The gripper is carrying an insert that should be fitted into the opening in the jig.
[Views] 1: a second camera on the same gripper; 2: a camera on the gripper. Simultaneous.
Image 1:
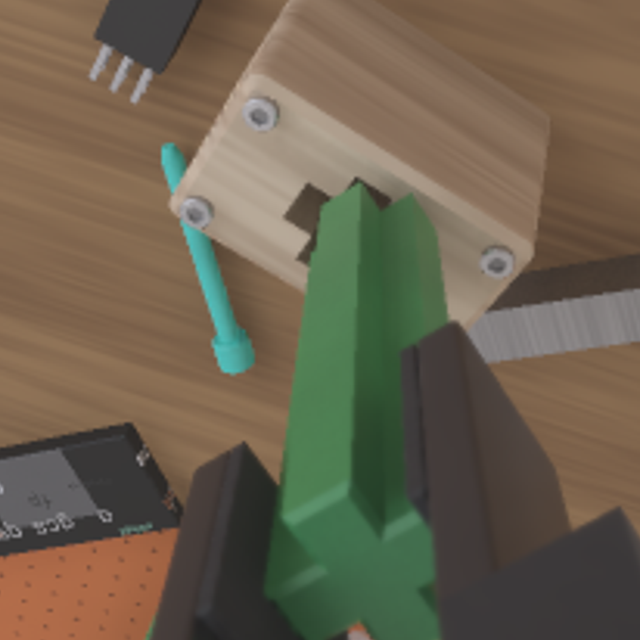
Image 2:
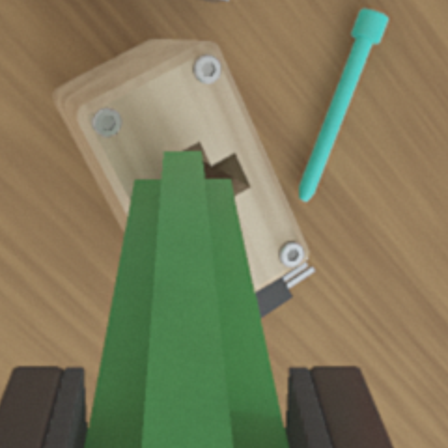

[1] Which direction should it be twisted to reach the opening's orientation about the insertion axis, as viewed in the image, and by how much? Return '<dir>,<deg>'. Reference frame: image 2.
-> counterclockwise,25
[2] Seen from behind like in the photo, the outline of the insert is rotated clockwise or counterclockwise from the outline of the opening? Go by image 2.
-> clockwise
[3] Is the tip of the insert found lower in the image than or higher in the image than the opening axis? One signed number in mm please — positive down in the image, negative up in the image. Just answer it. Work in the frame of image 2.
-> -1
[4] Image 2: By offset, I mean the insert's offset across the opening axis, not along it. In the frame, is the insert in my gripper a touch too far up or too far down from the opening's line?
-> up
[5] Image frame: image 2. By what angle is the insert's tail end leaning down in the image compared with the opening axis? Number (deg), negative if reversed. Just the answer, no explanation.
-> 7
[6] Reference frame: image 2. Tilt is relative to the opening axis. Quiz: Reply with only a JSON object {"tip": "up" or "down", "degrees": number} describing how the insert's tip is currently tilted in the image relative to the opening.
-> {"tip": "up", "degrees": 7}
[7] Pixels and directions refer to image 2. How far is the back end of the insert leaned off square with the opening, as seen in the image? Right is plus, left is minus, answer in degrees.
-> -16°
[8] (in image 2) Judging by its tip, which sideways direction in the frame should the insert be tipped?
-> Left
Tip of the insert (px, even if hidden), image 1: x=373, y=240
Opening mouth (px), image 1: x=346, y=232
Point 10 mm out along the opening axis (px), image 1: x=336, y=261
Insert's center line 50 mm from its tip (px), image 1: x=373, y=350
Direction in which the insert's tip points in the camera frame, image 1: [0.00, -0.35, 0.94]
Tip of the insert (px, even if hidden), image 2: x=182, y=195
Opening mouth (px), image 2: x=202, y=193
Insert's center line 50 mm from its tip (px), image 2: x=184, y=304
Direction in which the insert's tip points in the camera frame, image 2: [0.01, -0.32, 0.95]
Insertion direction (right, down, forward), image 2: [-0.27, -0.20, 0.94]
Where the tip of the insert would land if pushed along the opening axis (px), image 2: x=175, y=190
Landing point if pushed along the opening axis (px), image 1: x=378, y=223
